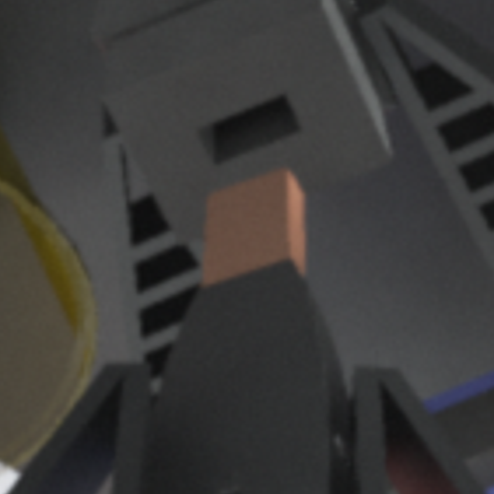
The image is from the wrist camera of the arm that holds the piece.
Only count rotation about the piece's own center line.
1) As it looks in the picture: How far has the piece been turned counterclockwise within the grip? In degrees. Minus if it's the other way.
25.4
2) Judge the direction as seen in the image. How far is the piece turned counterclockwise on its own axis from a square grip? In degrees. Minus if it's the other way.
25.4
